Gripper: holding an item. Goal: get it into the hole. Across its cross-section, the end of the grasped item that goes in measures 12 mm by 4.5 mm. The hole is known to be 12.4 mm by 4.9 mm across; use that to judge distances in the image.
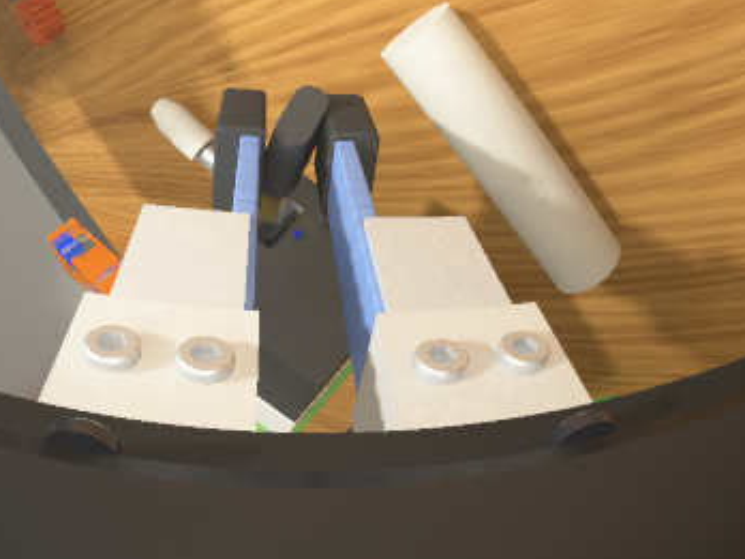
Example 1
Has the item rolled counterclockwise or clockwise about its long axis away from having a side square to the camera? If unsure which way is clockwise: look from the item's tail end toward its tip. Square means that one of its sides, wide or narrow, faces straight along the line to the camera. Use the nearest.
Clockwise

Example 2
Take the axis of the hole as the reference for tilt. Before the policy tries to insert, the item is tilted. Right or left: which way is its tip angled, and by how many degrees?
Left, 4 degrees

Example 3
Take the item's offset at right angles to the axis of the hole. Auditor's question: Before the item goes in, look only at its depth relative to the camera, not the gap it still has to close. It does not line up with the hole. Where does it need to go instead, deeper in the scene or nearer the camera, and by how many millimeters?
Nearer the camera, 0.8 mm

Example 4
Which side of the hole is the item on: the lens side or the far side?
the far side

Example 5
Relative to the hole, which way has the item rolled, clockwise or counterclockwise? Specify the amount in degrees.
Counterclockwise, 14°

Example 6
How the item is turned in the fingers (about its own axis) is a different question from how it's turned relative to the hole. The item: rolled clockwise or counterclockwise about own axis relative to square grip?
Clockwise

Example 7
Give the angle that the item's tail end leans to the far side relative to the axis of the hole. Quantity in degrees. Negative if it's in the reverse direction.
-1

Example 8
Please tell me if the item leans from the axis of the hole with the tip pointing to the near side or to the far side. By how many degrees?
Far side, 1°

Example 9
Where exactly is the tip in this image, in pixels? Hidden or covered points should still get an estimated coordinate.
x=275, y=198

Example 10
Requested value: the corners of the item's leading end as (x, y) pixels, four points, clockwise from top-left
x=277, y=173, x=296, y=182, x=272, y=224, x=252, y=215

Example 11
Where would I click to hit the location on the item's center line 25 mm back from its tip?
x=297, y=129

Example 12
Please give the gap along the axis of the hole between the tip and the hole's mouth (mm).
8.1 mm

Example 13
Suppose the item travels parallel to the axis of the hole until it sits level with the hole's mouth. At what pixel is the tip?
x=272, y=216
